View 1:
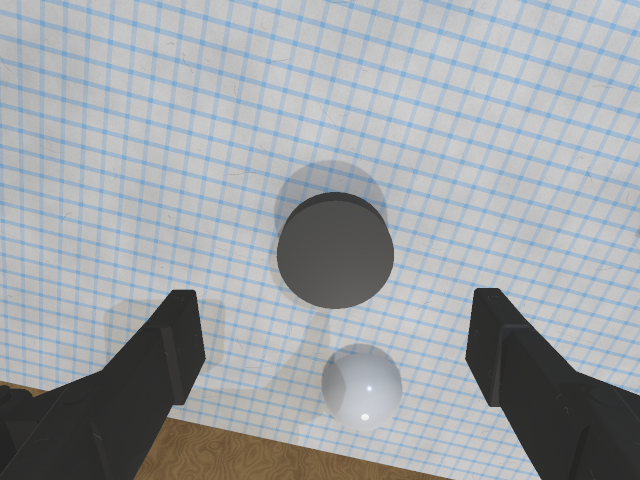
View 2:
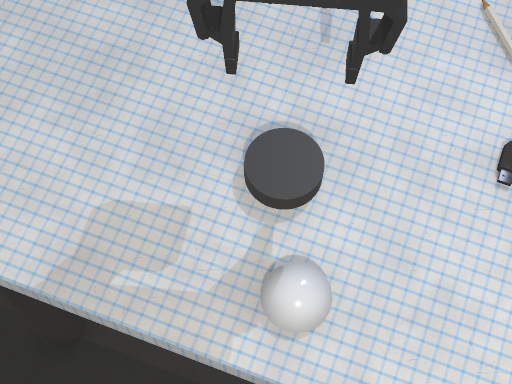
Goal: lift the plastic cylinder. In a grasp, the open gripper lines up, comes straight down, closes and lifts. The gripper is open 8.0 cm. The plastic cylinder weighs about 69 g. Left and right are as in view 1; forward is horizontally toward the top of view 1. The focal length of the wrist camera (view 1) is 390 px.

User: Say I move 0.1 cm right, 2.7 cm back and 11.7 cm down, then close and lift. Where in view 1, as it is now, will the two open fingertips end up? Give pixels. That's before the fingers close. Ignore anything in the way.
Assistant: (267, 257) and (399, 256)

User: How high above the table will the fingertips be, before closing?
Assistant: 1.3 cm

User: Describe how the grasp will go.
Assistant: It's held firmly, and lifts cleanly.

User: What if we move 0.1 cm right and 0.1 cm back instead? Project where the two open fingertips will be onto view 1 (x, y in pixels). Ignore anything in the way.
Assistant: (205, 328) and (472, 327)

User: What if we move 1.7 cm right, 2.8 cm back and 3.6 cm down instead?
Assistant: (277, 335) and (473, 334)

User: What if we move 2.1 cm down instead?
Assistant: (220, 292) and (448, 291)

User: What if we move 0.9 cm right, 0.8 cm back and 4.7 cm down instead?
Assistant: (259, 280) and (451, 279)

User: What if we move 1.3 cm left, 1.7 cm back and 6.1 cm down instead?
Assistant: (218, 283) and (390, 282)

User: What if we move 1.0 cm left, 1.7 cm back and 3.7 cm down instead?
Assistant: (209, 310) and (407, 309)

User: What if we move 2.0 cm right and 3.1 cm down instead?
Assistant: (280, 281) and (497, 280)

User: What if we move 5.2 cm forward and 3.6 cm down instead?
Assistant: (218, 138) and (454, 133)
